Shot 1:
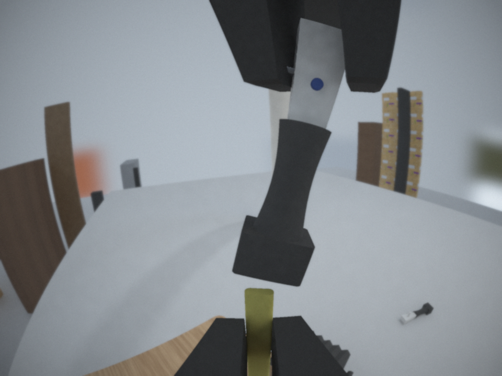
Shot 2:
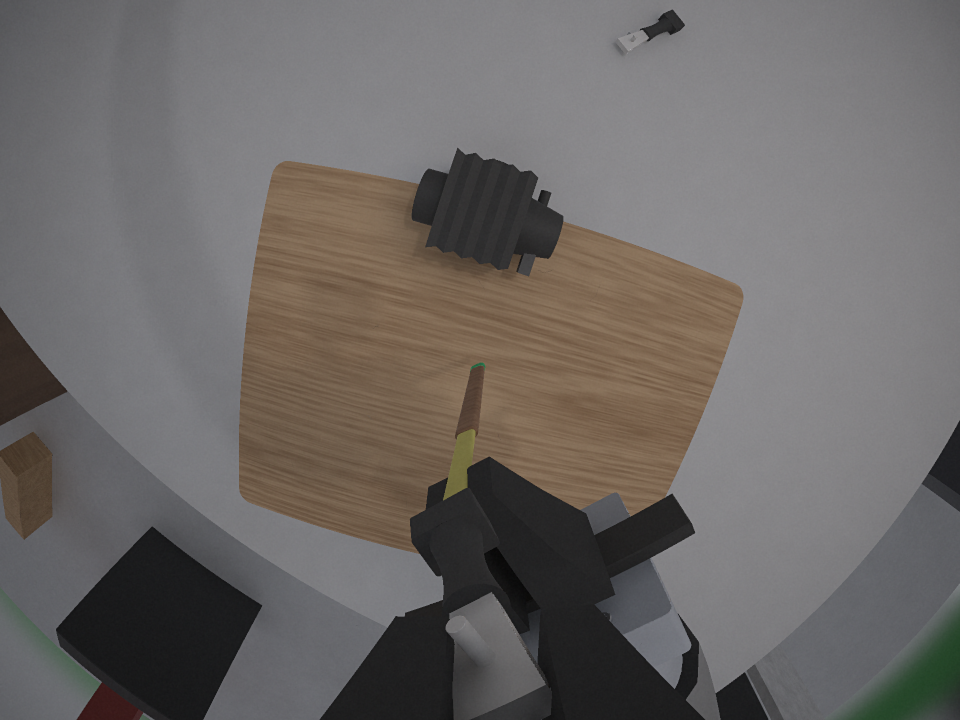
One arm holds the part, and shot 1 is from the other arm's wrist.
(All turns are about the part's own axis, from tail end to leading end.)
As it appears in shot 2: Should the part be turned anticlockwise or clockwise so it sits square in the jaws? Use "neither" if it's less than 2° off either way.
Clockwise
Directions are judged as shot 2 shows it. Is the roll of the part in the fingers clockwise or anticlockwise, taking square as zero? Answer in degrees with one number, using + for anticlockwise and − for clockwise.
24.3
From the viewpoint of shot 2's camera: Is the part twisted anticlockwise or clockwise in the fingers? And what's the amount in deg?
Anticlockwise, 24.3°
